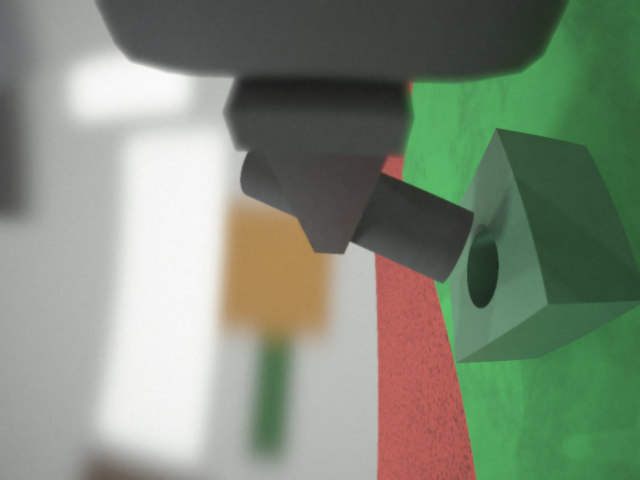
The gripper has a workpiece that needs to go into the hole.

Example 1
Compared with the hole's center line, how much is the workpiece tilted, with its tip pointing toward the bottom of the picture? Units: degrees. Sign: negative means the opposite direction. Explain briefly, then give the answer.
Tip at (457, 247)
50 mm back along its center line: (325, 189)
If it were straight, that would be at (308, 239)
The difference has a component of 53.6 px toward the top of the picture
At about 2.94 px/mm, that's 53.6 / 2.94 = 18.2 mm
Its back end leans asin(18.2 / 50) = 21° that way, so its tip points toward the bottom of the picture
So: 21
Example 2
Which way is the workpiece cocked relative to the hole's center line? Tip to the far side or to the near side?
near side
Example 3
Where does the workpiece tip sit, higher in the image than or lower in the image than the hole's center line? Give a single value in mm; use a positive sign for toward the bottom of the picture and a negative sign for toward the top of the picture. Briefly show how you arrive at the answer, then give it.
Tip at (457, 247), hole at (481, 269)
Gap along the axis ≈ 8.9 mm
Pushed straight in, it lands at (480, 249)
Its miss has a component of 20.1 px toward the top of the picture
Scale that way ≈ 2.94 px/mm
Offset = 20.1 / 2.94 = 6.8 mm
So: -6.8
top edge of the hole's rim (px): (482, 229)
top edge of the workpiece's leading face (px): (471, 212)
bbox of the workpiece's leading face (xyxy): [441, 212, 473, 283]
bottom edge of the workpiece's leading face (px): (441, 283)
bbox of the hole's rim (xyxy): [466, 229, 498, 308]
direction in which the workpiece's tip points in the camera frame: [0.89, 0.41, -0.22]
